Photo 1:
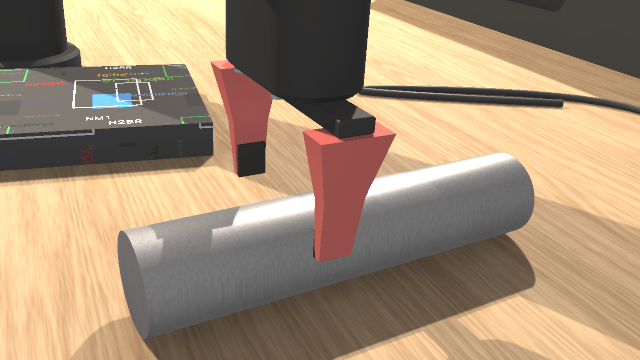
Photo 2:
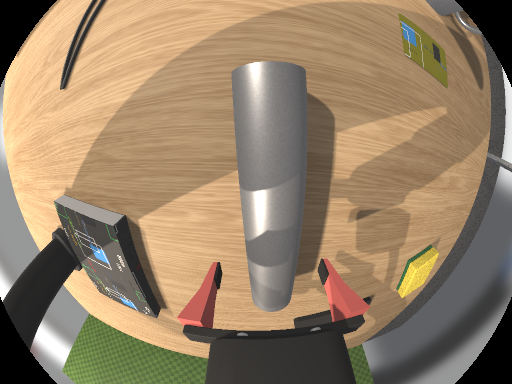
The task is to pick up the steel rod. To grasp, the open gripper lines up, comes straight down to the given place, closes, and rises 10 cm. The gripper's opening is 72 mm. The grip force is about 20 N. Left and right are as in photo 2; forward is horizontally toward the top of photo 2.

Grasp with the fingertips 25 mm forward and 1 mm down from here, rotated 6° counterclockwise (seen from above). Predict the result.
It slips out of the fingers as they lift.
